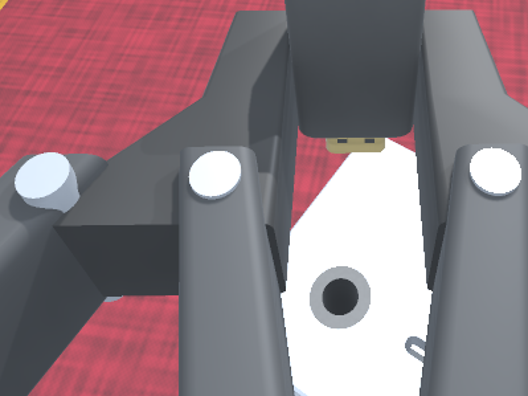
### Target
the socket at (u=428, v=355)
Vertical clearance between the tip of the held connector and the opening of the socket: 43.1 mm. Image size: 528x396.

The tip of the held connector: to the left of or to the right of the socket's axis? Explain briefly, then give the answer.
Tip at [355, 146], socket at [428, 355]
Gap along the axis ≈ 43.1 mm
Pushed straight in, it lands at [365, 279]
Its miss has a component of 63.7 px to the left
Scale that way ≈ 5.62 px/mm
Offset = 63.7 / 5.62 = 11.3 mm
So: Left
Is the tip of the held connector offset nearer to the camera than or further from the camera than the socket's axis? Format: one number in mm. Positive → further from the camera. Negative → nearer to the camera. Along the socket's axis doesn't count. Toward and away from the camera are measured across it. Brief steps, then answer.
Tip at [355, 146], socket at [428, 355]
Gap along the axis ≈ 43.1 mm
Pushed straight in, it lands at [365, 279]
Its miss has a component of 73.7 px further from the camera
Scale that way ≈ 5.83 px/mm
Offset = 73.7 / 5.83 = 12.6 mm
So: 12.6
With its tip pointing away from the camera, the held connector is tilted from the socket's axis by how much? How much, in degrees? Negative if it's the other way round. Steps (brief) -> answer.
Tip at [355, 146]
20 mm back along its center line: [355, 53]
If it were straight, that would be at [349, 49]
The difference has a component of 3.5 px nearer to the camera
At about 6.29 px/mm, that's 3.5 / 6.29 = 0.6 mm
Its tail end leans asin(0.6 / 20) = 2° that way, so its tip points further from the camera
So: 2
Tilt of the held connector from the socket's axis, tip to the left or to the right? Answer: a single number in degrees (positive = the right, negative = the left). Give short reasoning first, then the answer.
Tip at [355, 146]
20 mm back along its center line: [355, 53]
If it were straight, that would be at [349, 49]
The difference has a component of 6.6 px to the right
At about 8.45 px/mm, that's 6.6 / 8.45 = 0.8 mm
Its tail end leans asin(0.8 / 20) = 2° that way, so its tip points to the left
So: -2
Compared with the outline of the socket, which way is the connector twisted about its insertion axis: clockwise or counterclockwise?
It's twisted counterclockwise.
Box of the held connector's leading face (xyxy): [326, 138, 385, 154]
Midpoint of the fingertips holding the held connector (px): [355, 54]
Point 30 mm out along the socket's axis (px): [436, 279]
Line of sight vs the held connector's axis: 32 degrees
